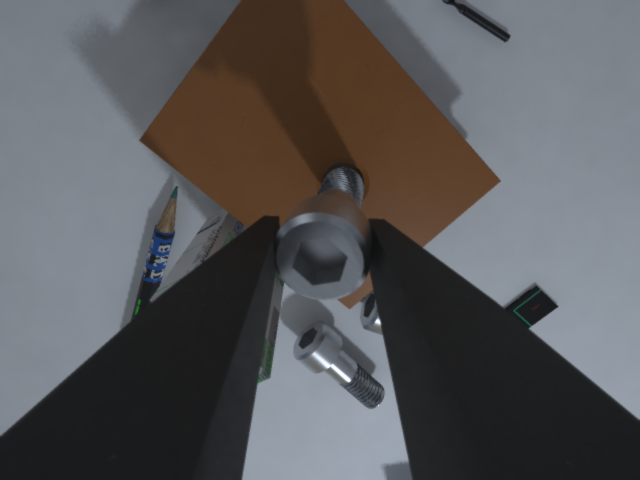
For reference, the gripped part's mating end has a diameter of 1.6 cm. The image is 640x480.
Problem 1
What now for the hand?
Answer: Tilt the gripped part's tail end 10° to the right, pivoting on its tip. Then push it straight in.
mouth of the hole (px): (343, 184)
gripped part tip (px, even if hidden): (343, 186)
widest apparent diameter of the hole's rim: 43 px
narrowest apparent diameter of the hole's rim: 41 px
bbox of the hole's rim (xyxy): [321, 163, 364, 204]
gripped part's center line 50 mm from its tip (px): (324, 245)
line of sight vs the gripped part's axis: 19°
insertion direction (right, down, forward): [-0.01, -0.43, 0.90]
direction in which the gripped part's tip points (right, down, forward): [0.16, -0.44, 0.89]
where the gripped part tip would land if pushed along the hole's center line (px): (343, 184)
